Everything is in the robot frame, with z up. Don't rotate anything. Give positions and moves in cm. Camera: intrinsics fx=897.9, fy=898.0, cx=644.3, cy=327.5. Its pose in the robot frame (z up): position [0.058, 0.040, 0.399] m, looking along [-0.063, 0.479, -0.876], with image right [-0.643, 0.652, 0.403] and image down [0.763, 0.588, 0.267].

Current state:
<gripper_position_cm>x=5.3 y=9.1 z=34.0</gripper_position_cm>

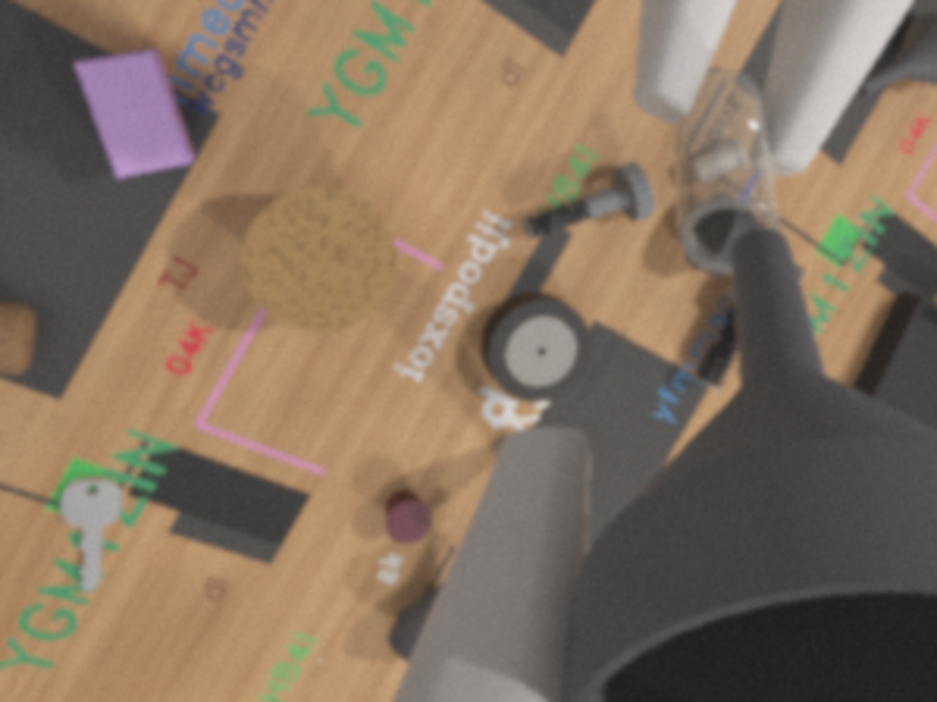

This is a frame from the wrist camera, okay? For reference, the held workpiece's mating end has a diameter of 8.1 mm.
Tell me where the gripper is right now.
x=5.3 y=9.1 z=34.0
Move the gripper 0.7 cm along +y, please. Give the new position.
x=5.3 y=9.8 z=34.0
